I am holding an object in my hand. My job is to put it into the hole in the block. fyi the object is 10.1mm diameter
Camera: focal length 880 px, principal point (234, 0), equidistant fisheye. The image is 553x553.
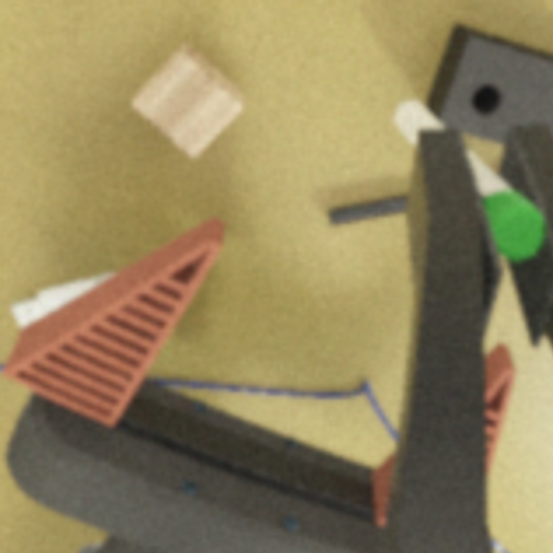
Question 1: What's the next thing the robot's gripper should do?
Swing the object's back end 7 degrees down in the image, pivoting on its leading end. Move the object 31.4 mm right and 1.6 mm down in the image. Then guide it straight in.
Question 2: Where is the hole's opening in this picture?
(486, 99)
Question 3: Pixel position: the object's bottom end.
(398, 104)
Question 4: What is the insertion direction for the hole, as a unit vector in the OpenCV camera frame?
[0.01, -0.18, 0.98]
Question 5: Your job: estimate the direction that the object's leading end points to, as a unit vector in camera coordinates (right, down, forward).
[0.01, -0.06, 1.00]
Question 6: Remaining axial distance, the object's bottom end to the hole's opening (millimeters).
Hard to tell from this far: probably 0 to 14 mm. A closer look would settle it.
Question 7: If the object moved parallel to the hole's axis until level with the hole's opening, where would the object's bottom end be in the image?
(393, 96)
